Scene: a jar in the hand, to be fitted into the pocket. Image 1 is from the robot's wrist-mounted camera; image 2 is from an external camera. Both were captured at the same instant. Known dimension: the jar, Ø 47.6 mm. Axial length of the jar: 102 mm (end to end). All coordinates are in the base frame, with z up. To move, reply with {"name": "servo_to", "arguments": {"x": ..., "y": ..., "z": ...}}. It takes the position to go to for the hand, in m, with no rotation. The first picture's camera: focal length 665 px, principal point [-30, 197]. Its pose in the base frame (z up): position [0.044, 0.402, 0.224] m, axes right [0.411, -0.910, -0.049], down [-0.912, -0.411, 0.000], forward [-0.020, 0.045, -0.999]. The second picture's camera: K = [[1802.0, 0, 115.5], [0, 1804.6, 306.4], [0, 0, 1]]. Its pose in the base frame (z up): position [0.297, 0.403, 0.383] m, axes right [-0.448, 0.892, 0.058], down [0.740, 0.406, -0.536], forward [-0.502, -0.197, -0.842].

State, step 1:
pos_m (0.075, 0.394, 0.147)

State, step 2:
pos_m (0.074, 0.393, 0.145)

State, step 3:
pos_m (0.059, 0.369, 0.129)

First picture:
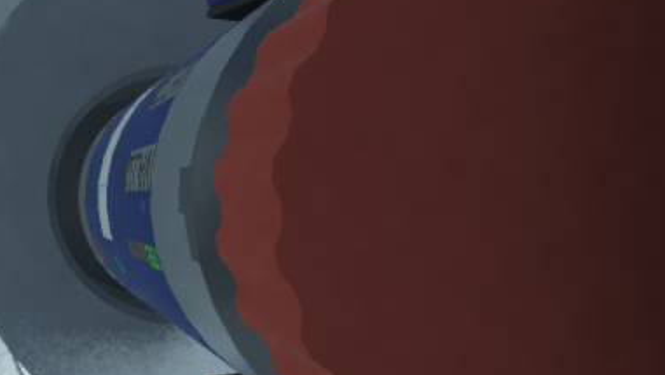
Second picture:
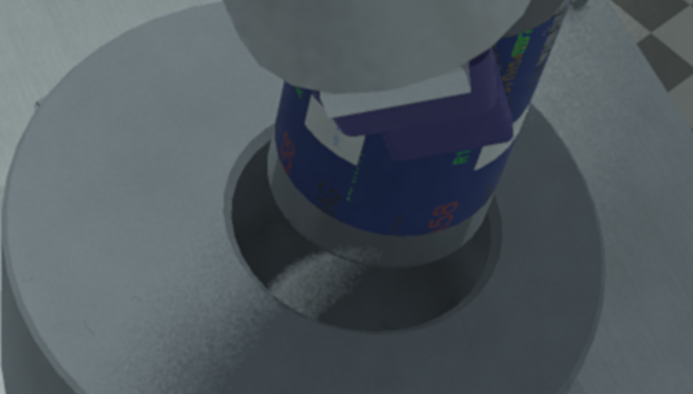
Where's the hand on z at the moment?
0.129 m

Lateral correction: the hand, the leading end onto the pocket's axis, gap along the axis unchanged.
{"name": "servo_to", "arguments": {"x": 0.060, "y": 0.368, "z": 0.129}}

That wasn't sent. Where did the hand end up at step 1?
(0.075, 0.394, 0.147)

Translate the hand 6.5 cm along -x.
{"name": "servo_to", "arguments": {"x": -0.006, "y": 0.369, "z": 0.129}}
